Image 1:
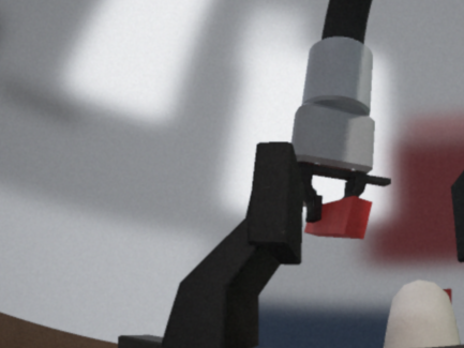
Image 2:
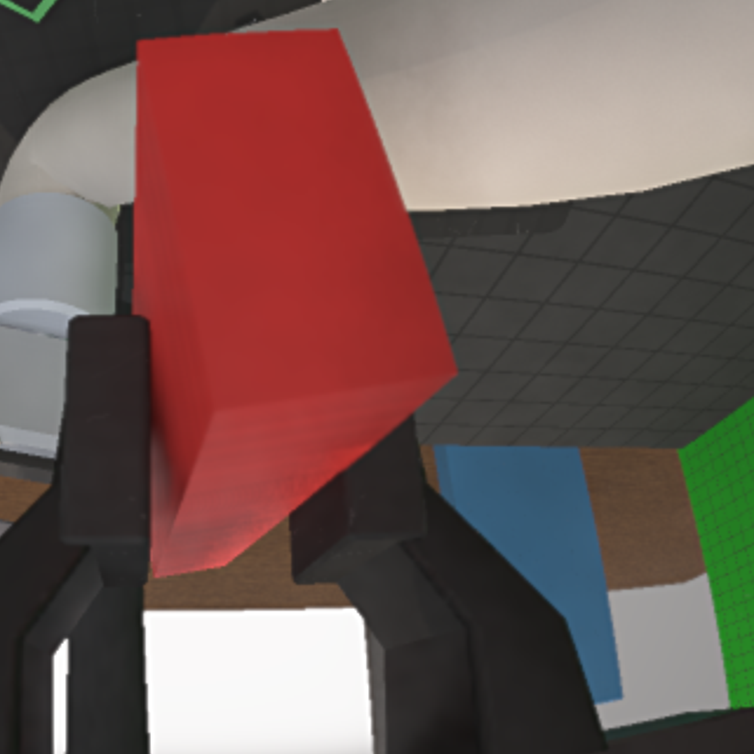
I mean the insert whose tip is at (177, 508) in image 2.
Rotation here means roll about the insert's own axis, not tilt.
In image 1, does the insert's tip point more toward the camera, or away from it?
Toward
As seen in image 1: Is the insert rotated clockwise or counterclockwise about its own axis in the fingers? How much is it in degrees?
9.5° clockwise
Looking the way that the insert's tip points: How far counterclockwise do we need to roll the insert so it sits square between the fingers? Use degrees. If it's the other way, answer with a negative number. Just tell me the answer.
-9.5
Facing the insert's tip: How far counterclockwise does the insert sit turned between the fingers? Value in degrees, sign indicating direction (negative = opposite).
-9.5
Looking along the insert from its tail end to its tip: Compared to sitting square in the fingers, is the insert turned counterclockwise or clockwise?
Counterclockwise
